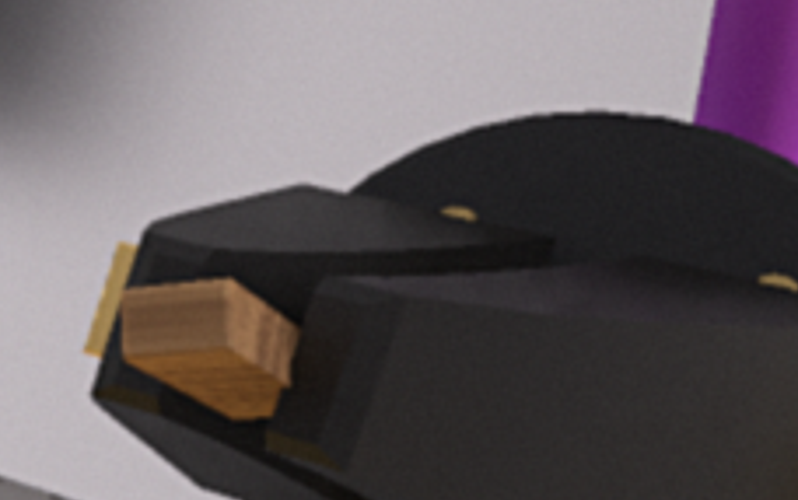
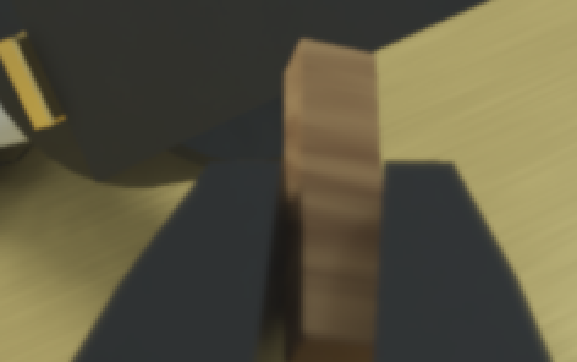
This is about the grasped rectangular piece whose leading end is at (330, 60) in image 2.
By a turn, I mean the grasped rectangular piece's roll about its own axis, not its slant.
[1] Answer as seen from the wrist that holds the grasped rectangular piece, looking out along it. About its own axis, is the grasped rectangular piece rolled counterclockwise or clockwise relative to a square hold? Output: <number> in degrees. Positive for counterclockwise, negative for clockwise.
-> -22
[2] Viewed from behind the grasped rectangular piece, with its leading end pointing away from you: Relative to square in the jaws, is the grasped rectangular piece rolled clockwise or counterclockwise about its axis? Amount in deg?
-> 22° clockwise
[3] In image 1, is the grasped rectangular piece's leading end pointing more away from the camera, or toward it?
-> Toward
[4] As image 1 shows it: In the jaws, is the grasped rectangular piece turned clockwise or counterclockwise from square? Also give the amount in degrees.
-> 22° counterclockwise
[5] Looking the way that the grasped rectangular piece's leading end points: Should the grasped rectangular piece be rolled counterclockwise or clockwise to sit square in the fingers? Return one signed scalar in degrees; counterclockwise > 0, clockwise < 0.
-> +22
